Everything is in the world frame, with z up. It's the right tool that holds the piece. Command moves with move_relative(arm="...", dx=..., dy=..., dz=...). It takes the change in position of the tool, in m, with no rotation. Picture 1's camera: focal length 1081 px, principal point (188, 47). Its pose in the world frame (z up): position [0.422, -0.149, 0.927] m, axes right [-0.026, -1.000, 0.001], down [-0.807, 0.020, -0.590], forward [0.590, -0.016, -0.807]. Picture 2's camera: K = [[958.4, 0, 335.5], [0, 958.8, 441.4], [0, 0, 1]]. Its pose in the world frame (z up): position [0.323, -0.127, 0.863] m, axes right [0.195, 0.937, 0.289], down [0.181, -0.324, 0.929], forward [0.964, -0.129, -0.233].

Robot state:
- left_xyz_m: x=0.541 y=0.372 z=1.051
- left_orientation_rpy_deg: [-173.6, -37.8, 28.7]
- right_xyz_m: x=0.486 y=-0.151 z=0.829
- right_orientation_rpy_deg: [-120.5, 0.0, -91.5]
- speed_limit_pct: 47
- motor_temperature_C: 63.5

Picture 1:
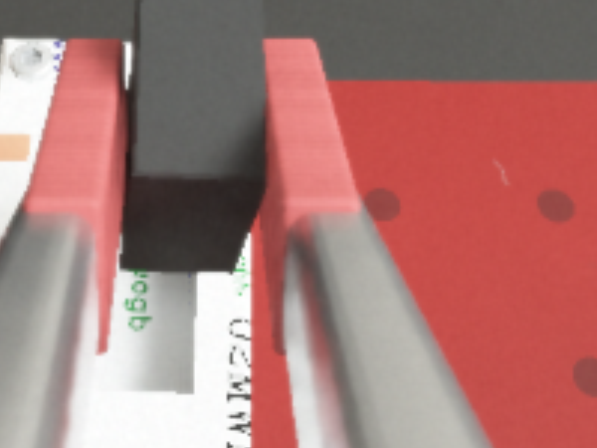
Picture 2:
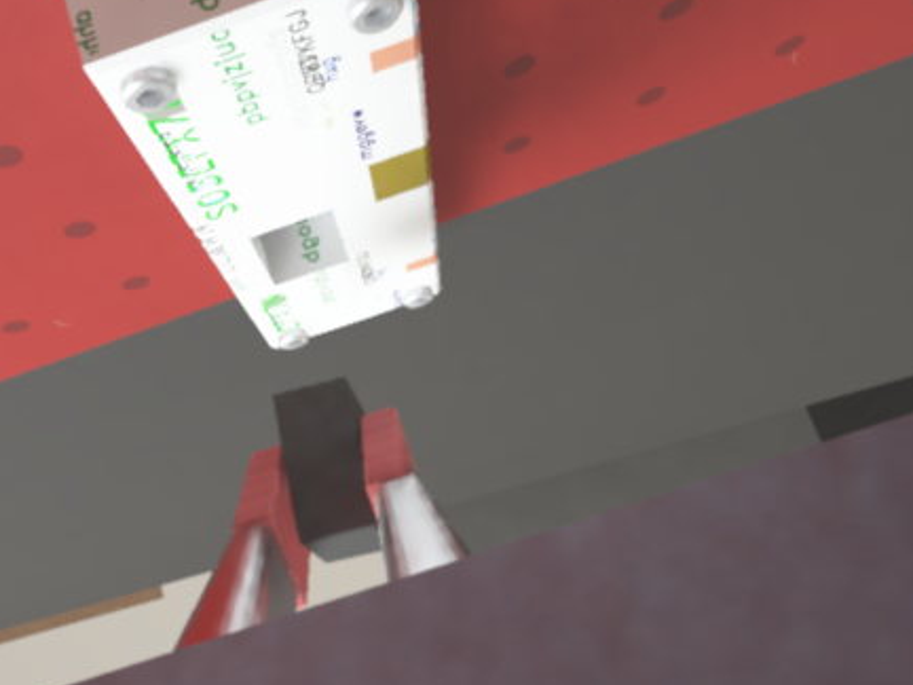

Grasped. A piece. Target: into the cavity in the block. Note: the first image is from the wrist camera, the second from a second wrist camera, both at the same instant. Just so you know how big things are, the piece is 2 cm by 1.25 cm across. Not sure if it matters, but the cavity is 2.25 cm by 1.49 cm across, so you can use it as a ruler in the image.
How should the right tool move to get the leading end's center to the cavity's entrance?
move_relative(arm="right", dx=-0.003, dy=0.005, dz=-0.027)
